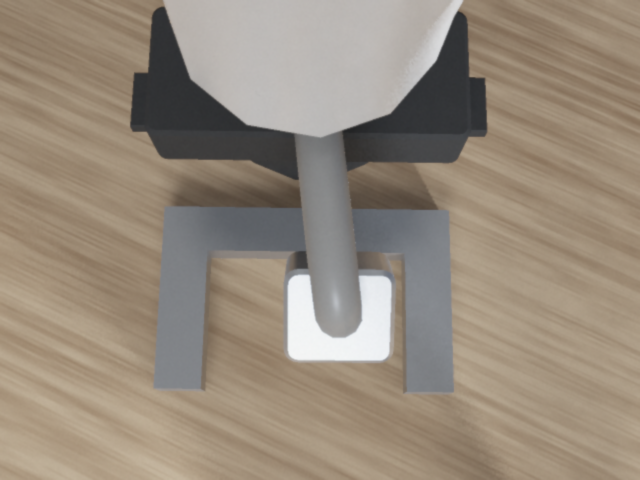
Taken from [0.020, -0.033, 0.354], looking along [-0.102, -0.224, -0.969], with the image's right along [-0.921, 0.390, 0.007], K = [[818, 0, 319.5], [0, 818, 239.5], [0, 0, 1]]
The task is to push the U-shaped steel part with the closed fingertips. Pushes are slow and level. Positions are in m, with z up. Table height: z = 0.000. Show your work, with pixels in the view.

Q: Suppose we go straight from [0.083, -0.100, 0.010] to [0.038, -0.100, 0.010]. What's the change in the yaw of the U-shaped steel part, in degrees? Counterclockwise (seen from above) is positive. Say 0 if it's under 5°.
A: Center of mass: [305, 276]
Path: [113, 356] to [213, 314]
Looking along the push, its line passes 0.001 m right of the center of mass.
That leaves almost no lever to turn it.
Answer: 0
